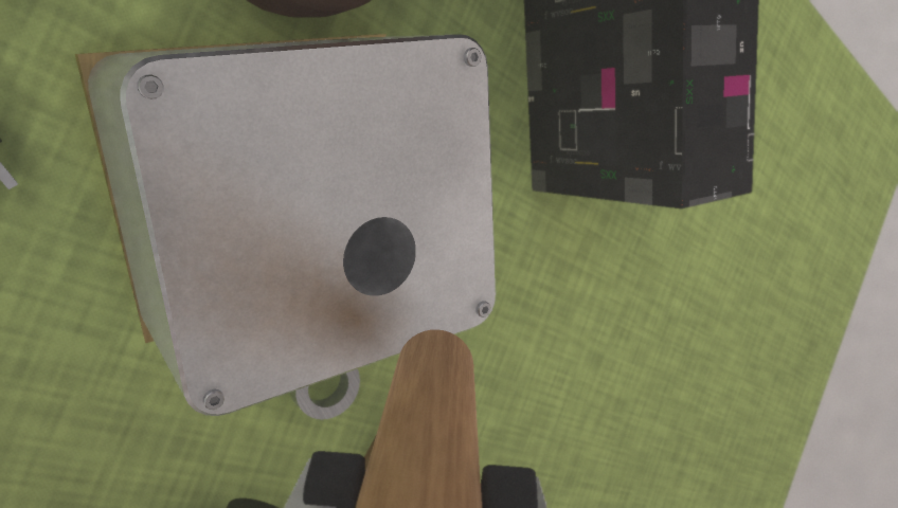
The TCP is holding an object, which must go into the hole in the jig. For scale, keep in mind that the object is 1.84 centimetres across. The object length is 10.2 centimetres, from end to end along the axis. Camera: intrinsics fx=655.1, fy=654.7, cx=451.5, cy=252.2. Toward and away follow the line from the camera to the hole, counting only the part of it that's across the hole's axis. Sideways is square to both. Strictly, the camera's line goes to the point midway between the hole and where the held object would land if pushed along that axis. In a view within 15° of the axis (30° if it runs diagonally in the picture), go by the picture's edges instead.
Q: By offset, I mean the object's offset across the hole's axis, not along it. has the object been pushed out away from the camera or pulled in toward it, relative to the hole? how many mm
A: pushed out away from the camera, 21.1 mm
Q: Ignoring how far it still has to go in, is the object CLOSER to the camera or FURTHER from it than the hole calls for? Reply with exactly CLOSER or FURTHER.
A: FURTHER
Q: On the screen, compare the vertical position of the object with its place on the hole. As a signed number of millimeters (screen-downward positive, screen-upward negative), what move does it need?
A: -15.1 mm
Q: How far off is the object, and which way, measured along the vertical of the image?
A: 15.1 mm toward the bottom
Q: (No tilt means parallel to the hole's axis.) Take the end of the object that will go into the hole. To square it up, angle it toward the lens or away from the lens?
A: Toward the lens
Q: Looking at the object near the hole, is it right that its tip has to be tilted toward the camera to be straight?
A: Yes
